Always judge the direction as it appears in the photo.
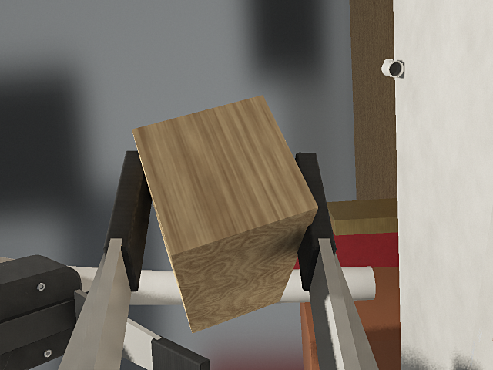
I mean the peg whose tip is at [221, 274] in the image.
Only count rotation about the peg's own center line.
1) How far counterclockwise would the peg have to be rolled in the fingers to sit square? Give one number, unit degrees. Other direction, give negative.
-19.4
